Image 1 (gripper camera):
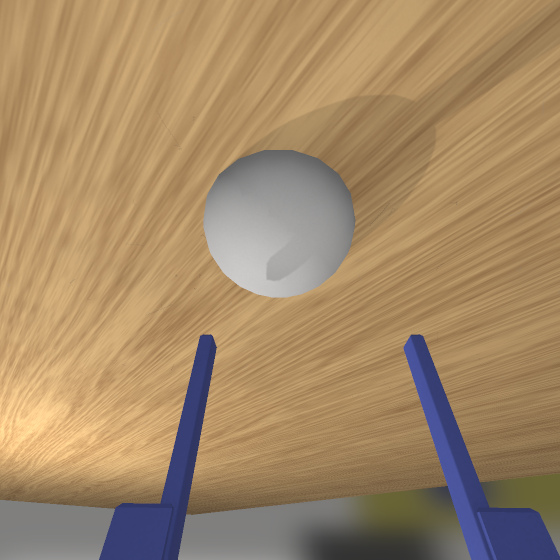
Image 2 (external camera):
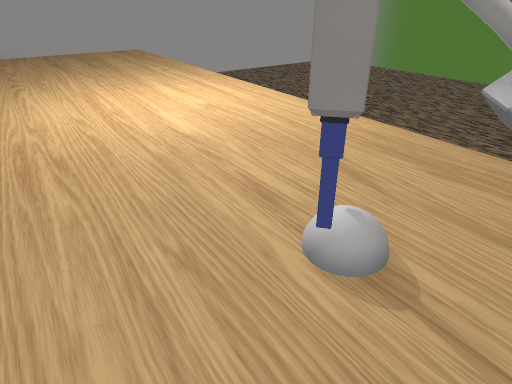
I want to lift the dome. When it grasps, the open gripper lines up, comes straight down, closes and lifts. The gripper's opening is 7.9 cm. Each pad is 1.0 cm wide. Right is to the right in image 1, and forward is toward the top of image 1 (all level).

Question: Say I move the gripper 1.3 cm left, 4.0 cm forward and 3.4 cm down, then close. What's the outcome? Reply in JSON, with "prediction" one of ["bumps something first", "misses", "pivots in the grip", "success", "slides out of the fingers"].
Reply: {"prediction": "slides out of the fingers"}
